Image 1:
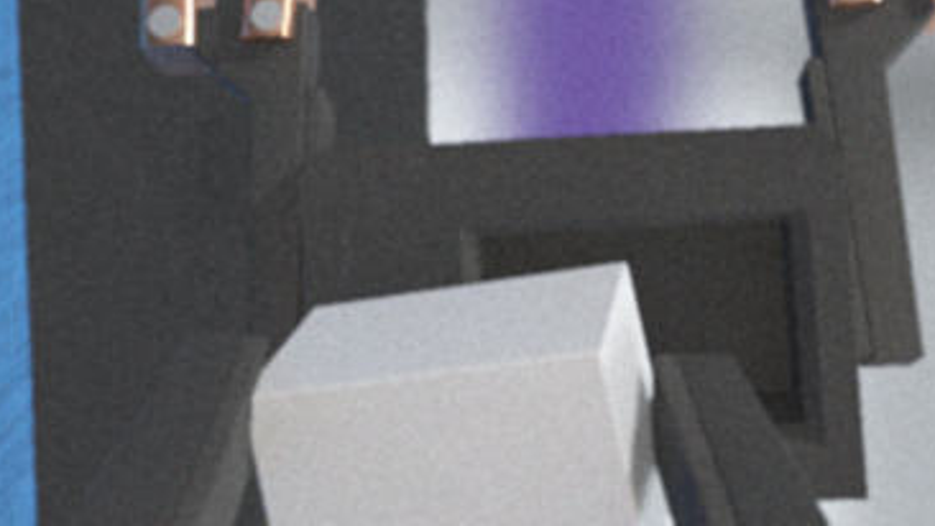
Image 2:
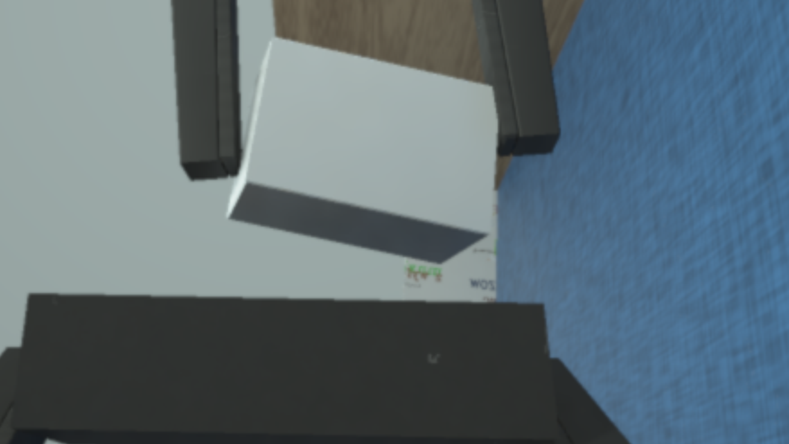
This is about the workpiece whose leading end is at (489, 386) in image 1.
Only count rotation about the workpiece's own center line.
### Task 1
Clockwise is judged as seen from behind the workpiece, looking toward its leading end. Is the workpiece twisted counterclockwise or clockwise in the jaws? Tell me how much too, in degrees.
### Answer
15 degrees counterclockwise
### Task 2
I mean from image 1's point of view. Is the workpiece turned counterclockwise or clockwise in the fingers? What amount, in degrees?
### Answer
15 degrees counterclockwise
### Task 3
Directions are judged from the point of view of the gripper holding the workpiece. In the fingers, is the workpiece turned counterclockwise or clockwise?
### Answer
counterclockwise
